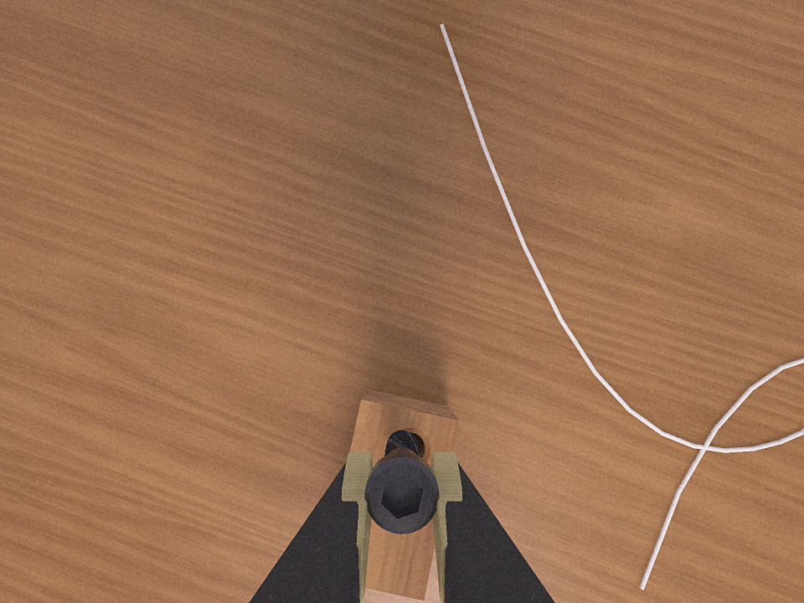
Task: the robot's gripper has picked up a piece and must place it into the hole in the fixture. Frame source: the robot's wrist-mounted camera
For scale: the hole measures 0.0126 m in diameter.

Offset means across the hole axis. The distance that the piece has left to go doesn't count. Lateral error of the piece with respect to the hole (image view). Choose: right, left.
Left

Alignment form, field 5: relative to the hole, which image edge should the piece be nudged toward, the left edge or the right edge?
Right edge

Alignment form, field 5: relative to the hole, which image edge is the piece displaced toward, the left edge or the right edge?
Left edge

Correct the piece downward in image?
Yes

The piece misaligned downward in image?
No
